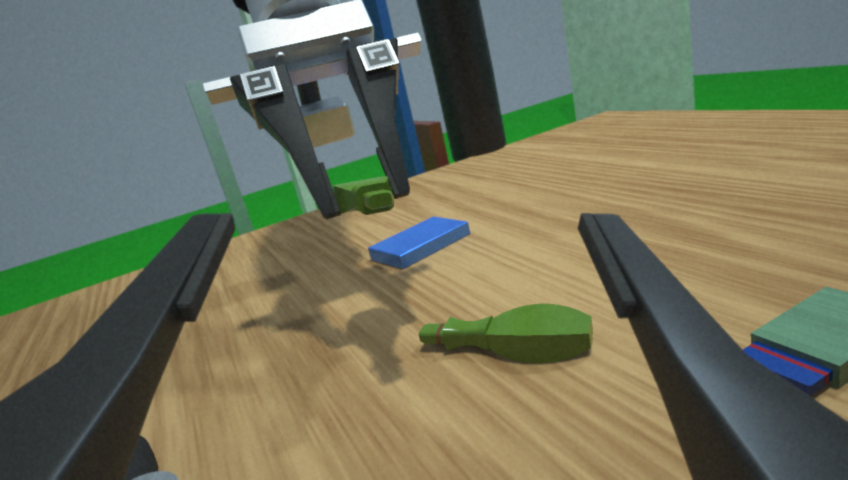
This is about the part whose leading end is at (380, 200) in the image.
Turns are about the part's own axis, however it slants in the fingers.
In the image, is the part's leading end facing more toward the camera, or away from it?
toward
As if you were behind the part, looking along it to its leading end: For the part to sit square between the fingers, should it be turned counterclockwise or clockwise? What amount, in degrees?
clockwise, 6 degrees
